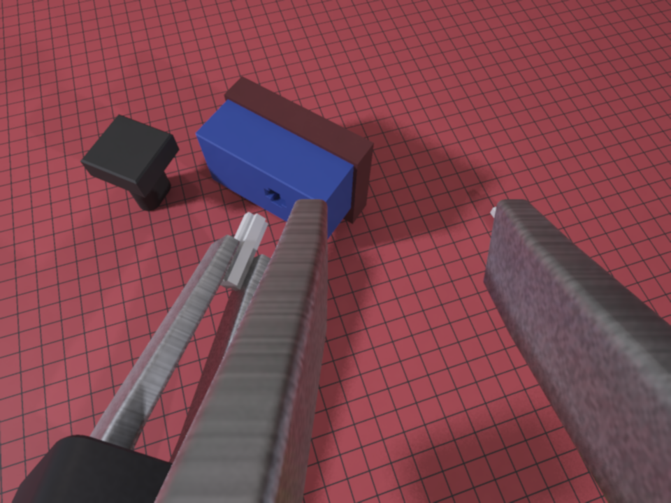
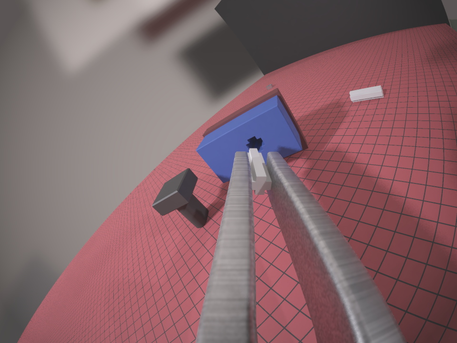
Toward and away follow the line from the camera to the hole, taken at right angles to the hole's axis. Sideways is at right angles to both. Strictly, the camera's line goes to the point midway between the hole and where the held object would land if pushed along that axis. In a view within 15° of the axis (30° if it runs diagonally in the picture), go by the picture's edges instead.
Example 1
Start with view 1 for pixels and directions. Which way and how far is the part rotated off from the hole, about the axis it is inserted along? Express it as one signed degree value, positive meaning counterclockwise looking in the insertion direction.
-35°
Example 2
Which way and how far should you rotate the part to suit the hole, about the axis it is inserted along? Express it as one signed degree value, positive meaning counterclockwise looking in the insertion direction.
+35°
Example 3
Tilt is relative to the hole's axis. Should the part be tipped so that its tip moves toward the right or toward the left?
Its tip should move toward the right.
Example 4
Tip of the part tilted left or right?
Left
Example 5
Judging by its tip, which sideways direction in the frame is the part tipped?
Left
